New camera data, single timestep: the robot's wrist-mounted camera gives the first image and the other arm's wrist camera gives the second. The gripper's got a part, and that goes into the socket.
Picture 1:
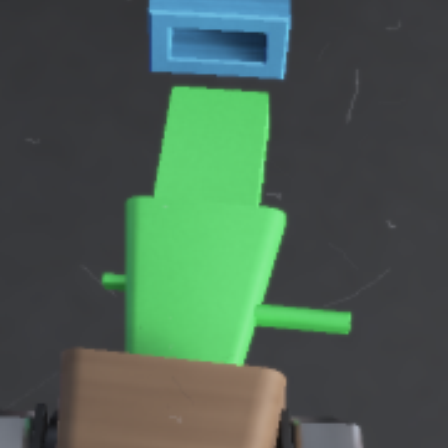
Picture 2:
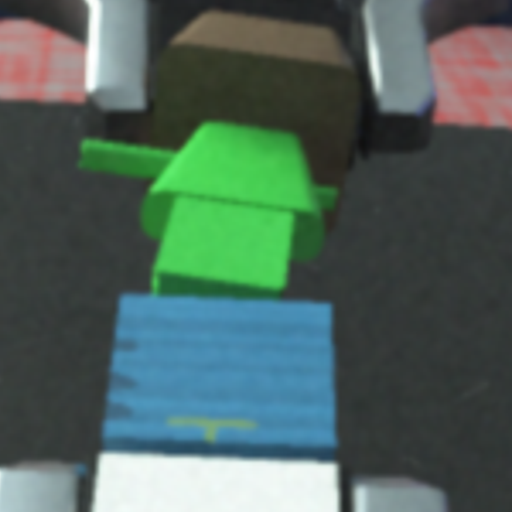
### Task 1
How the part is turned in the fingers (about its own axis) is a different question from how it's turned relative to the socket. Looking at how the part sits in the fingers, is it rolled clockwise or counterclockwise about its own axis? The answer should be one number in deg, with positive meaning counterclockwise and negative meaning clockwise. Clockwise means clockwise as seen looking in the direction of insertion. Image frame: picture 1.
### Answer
6

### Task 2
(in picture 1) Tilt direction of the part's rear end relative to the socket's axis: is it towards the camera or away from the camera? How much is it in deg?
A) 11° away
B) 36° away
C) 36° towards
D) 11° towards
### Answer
A

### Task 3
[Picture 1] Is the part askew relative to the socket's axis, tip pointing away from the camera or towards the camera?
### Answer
Towards

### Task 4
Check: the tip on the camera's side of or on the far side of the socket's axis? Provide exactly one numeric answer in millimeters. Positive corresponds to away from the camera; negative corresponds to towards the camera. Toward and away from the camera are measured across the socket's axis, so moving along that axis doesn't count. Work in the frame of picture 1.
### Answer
1.8

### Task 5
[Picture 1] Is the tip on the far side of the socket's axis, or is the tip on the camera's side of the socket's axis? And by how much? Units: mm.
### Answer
1.8 mm to the far side

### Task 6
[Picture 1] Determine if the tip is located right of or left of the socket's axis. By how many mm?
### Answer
0.8 mm right

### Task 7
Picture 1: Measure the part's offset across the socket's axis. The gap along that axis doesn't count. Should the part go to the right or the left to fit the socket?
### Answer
It should go to the left.

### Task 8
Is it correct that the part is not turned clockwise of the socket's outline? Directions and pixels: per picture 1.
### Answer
Yes

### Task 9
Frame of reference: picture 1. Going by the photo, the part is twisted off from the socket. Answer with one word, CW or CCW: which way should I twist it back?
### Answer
CW

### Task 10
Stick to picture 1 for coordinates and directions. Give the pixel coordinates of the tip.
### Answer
[221, 100]

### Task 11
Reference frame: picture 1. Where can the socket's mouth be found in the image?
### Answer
[217, 46]

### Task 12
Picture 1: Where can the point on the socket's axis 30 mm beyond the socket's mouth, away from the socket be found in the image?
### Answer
[207, 233]

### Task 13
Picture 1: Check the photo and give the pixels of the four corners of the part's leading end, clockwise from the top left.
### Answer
[175, 86], [267, 92], [267, 113], [178, 107]

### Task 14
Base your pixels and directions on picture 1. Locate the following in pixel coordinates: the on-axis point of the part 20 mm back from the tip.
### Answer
[200, 246]

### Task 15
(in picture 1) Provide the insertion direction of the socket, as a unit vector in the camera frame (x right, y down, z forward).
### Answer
[0.09, -0.79, 0.61]

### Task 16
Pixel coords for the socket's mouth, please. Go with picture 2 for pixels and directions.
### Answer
[223, 342]

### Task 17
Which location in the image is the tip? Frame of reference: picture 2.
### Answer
[216, 301]

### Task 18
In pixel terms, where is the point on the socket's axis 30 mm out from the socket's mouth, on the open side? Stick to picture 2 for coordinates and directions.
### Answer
[232, 144]

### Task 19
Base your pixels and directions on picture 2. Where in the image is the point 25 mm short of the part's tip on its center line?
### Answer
[240, 187]

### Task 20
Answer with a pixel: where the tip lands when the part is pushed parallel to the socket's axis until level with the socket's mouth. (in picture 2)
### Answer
[213, 358]

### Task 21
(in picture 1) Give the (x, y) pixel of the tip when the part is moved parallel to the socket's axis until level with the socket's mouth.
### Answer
[223, 58]

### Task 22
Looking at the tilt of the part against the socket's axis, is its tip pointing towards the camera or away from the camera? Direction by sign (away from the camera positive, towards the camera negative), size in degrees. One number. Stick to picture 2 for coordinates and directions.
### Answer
-11

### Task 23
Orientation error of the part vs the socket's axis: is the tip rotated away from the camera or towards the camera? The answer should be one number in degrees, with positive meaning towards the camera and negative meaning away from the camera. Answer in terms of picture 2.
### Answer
11
